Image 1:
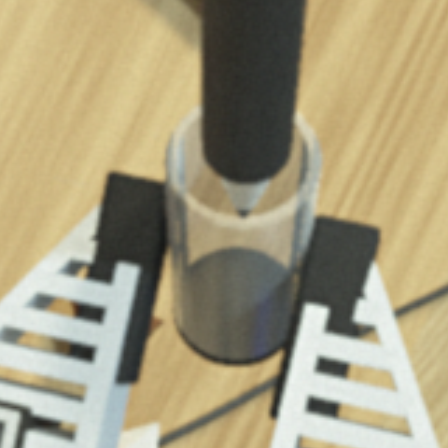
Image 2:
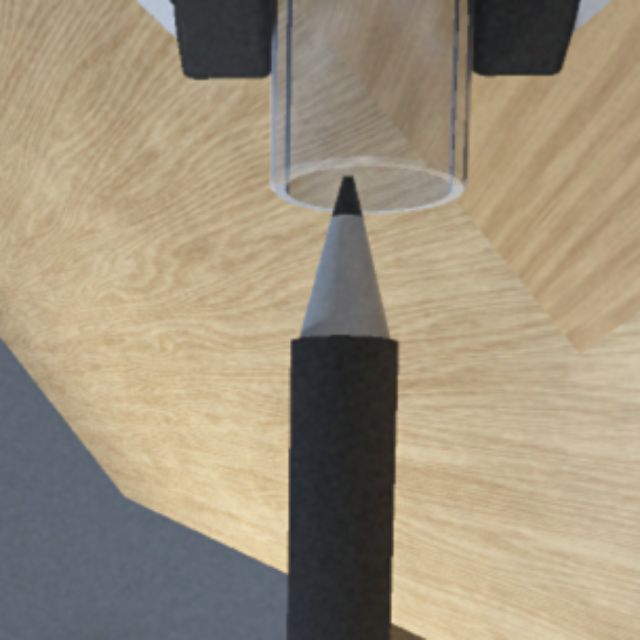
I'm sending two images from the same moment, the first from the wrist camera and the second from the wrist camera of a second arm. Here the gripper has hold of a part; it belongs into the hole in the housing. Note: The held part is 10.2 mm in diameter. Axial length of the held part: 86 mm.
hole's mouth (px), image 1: (242, 158)
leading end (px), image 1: (243, 215)
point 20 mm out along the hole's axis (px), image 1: (247, 54)
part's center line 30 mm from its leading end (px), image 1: (250, 55)
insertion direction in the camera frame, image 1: [0.03, 0.33, 0.94]
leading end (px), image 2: (348, 176)
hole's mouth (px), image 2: (368, 190)
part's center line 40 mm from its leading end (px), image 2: (339, 609)
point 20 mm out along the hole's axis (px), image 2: (363, 395)
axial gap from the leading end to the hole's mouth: 0.0010 m
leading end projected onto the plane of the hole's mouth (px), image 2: (348, 165)
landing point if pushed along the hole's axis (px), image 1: (243, 220)

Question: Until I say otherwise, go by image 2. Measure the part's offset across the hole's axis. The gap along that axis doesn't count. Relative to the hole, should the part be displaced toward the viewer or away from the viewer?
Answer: Away from the viewer

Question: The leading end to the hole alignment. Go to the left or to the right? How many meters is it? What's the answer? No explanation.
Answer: right, 0.0019 m

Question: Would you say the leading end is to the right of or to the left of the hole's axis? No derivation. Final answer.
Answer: left
